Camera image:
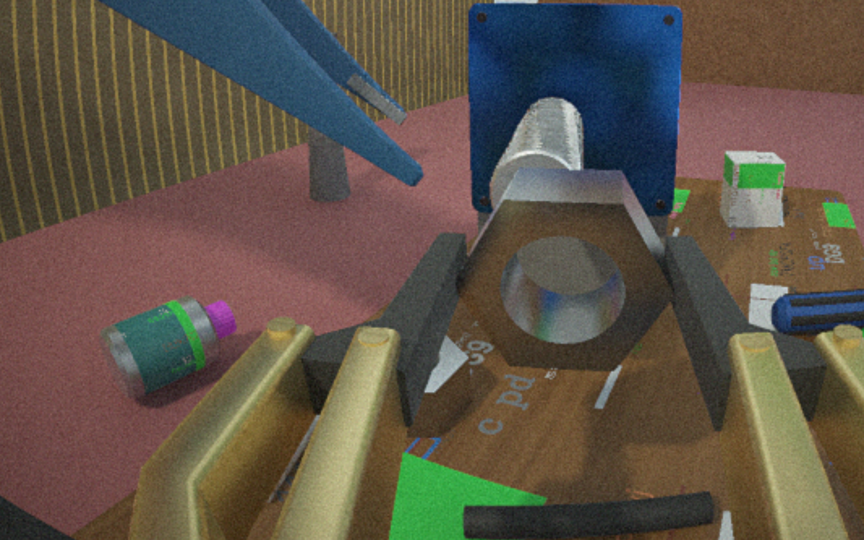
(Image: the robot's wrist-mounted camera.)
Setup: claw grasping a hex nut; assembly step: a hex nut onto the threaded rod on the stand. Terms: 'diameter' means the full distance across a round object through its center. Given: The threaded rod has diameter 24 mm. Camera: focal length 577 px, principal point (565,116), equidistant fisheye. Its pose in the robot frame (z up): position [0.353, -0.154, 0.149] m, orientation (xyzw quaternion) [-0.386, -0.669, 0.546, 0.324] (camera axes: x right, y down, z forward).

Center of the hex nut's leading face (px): (569,248)
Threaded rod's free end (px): (535,195)
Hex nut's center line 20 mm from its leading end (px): (562,291)
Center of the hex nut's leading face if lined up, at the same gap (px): (530,216)
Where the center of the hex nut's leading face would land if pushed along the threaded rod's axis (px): (570,225)
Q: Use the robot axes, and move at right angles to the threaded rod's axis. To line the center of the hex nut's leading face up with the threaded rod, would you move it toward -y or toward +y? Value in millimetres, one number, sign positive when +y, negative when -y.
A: -7.8
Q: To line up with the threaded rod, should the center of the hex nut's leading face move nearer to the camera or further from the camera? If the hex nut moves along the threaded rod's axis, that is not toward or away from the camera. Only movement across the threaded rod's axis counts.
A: Nearer
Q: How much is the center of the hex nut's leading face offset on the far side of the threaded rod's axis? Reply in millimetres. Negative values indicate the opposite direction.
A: +6.4
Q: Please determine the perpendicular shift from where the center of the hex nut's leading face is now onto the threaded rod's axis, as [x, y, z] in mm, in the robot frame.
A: [4.1, -7.8, 7.6]
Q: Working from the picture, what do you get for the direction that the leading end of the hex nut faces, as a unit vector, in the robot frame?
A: [-0.90, -0.43, 0.02]
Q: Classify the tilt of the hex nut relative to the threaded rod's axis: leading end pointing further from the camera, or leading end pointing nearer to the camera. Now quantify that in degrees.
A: Nearer, 2°
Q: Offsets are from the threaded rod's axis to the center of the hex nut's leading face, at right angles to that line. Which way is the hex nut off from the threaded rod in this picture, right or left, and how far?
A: Right, 9.7 mm
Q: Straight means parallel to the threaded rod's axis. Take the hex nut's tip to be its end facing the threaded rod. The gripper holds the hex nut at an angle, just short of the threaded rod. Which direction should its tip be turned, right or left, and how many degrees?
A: Left, 2 degrees
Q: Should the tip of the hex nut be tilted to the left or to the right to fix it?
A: The tip should be tilted to the left.
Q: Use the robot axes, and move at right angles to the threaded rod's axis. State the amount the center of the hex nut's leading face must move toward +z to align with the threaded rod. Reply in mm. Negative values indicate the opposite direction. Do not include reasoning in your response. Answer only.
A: +7.6
